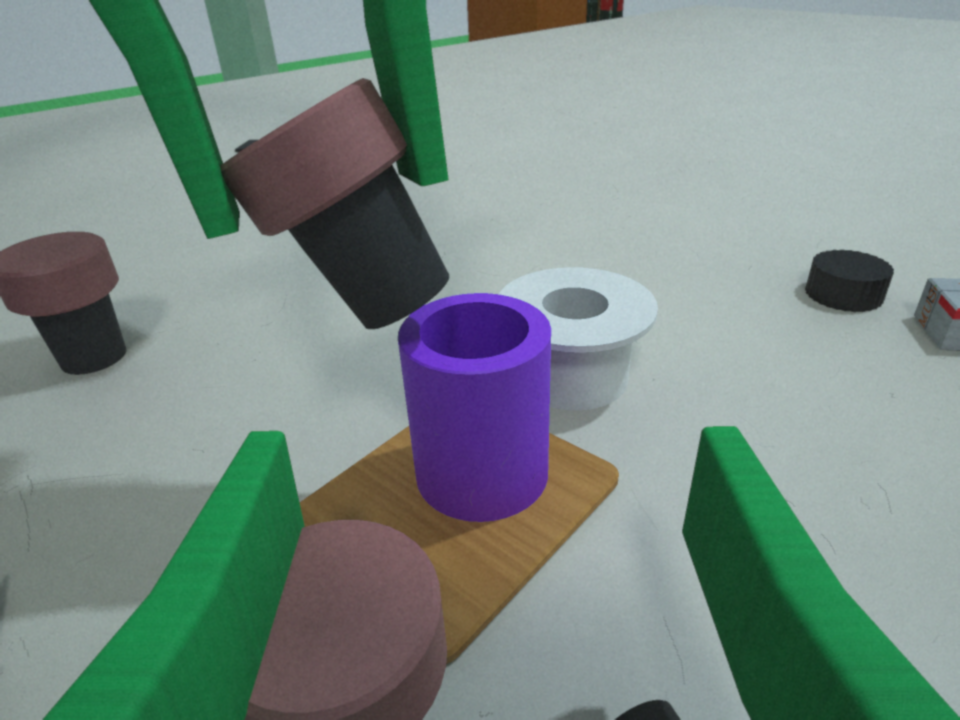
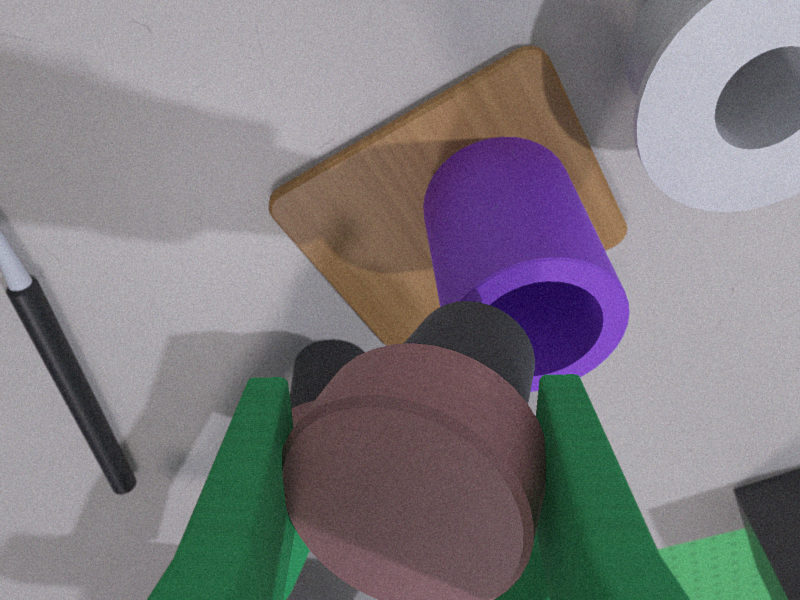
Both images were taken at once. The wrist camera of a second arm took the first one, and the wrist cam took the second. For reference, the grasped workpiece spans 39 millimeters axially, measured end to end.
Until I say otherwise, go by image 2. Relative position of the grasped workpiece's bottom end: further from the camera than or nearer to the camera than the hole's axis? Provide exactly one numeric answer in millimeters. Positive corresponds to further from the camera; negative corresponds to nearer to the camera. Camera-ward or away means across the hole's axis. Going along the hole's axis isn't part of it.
-7
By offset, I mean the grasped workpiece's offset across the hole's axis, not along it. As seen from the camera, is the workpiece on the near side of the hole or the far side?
near
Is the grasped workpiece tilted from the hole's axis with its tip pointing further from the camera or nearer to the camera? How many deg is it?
21.1° further
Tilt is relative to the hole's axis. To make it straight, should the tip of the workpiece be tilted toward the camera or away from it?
The tip should be tilted 21.1° toward the camera.
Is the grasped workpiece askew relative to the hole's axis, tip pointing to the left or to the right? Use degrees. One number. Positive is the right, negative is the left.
+17.7
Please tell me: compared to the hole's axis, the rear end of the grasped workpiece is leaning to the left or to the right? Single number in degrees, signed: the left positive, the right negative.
+17.7
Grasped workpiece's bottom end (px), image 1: (406, 299)
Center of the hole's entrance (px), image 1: (474, 328)
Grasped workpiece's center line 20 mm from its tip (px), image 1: (351, 215)
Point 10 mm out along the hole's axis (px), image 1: (472, 286)
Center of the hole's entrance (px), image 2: (538, 331)
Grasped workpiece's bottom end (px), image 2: (473, 356)
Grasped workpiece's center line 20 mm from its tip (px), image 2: (440, 424)
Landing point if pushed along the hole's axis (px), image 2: (465, 323)
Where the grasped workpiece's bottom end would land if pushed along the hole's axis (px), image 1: (410, 334)
